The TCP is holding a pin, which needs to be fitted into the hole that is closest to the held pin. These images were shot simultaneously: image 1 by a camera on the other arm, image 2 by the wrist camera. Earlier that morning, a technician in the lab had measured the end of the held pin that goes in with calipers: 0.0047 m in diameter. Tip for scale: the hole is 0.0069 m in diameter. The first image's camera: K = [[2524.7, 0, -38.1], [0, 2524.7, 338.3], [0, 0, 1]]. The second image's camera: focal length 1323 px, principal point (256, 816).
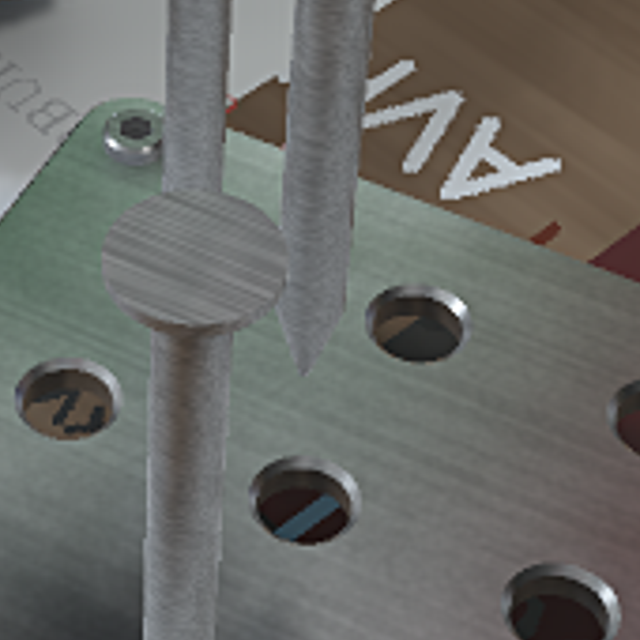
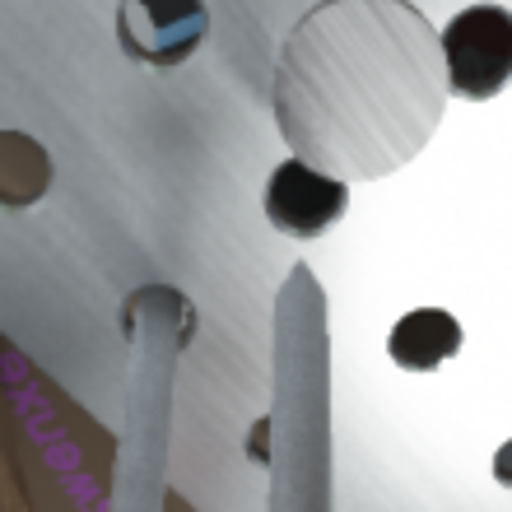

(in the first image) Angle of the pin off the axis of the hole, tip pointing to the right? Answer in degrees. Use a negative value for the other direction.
0

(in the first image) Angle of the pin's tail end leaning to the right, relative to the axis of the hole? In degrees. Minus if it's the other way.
0

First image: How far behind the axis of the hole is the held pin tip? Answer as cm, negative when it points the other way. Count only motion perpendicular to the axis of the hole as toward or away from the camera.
0.05
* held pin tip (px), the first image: (303, 373)
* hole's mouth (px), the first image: (304, 500)
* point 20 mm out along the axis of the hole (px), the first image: (323, 314)
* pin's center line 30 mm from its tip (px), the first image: (331, 44)
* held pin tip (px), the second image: (301, 261)
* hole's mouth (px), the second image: (306, 198)
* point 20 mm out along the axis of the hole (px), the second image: (307, 311)
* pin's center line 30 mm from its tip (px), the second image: (300, 470)
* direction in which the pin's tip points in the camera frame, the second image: [0.02, -0.78, 0.63]
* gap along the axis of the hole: 1.33 cm
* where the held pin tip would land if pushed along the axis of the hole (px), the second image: (300, 188)
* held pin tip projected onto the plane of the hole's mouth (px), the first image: (292, 493)
